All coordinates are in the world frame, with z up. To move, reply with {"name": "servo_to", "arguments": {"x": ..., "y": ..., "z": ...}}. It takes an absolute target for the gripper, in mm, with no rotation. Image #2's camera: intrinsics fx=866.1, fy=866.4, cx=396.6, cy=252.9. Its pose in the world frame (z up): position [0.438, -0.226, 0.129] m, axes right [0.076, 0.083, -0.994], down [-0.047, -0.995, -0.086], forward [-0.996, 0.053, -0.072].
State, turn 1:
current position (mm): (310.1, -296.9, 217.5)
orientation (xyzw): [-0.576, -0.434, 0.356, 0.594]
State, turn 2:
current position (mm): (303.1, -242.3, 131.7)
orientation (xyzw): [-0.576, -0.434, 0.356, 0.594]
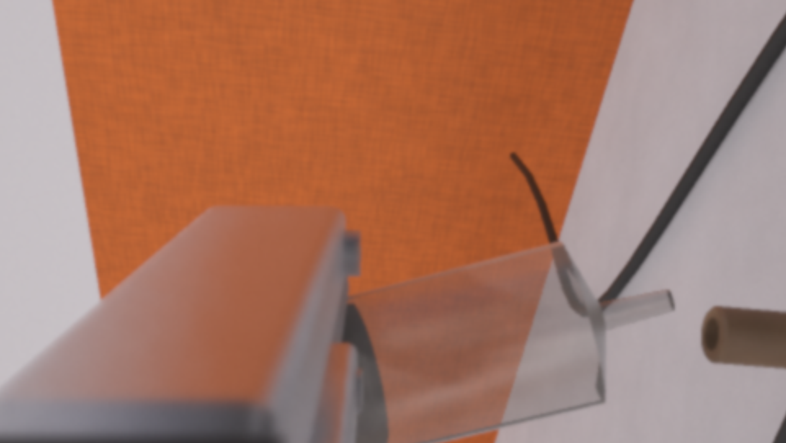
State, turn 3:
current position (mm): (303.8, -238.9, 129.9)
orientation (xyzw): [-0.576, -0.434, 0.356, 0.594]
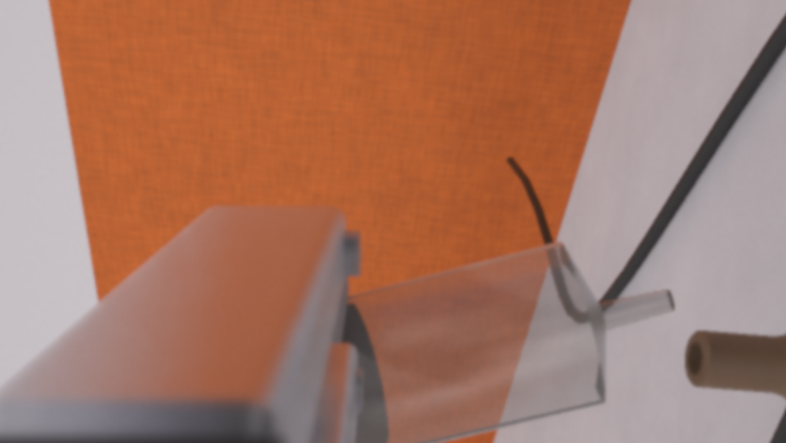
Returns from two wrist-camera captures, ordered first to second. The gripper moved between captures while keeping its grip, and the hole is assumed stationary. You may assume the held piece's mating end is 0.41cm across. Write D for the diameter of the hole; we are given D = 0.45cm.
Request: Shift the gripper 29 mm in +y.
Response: {"name": "servo_to", "arguments": {"x": 303.8, "y": -209.9, "z": 129.9}}
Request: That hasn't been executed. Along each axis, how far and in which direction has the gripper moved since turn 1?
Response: (-6.3, 58.0, -87.6)
